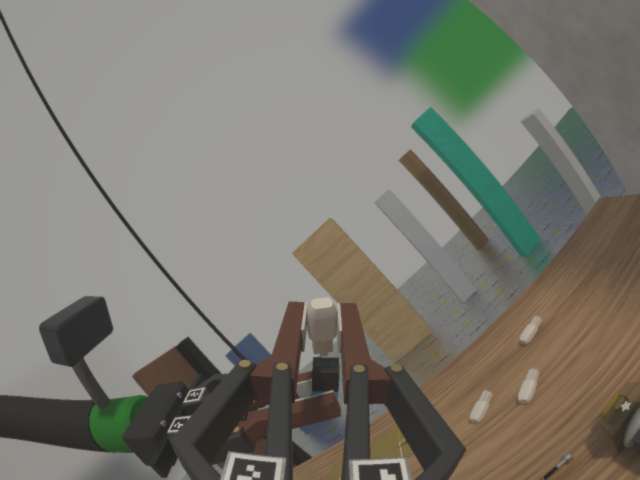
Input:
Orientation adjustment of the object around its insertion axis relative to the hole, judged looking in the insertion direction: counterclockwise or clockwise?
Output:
clockwise
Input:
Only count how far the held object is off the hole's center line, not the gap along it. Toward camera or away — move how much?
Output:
4.2 mm toward the camera.
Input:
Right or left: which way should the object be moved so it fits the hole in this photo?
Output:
right
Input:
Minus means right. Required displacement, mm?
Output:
-2.5 mm
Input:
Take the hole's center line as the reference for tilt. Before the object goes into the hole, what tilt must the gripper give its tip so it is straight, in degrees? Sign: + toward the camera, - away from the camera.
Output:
+18.0°
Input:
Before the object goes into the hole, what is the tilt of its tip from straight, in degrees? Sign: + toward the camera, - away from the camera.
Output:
-18.0°
